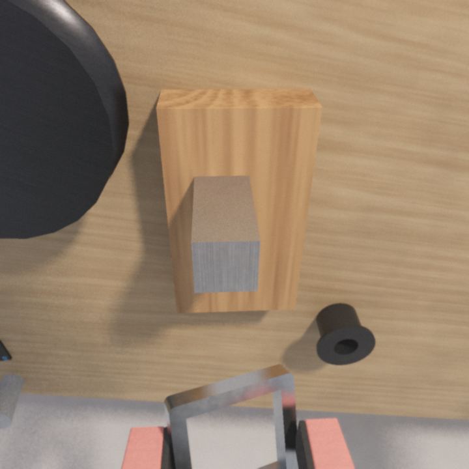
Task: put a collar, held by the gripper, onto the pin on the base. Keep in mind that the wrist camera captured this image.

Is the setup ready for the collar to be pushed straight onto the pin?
Not yet. Swing the collar's back end 19.3° to the left and 25.8° away from the viewer, pivoting on its leading end. Move the collar 17.4 mm toward the viewer. Then guide it straight on.
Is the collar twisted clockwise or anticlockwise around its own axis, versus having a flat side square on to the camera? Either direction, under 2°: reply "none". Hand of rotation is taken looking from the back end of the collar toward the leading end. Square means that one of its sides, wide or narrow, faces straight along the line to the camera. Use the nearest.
clockwise
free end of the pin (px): (226, 268)
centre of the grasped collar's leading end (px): (231, 435)
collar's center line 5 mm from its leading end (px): (238, 446)
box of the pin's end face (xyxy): [191, 240, 260, 292]
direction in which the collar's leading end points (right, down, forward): [-0.36, -0.15, 0.92]
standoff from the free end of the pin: 52.7 mm
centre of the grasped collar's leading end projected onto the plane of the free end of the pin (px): (225, 302)
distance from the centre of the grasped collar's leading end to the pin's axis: 17.4 mm
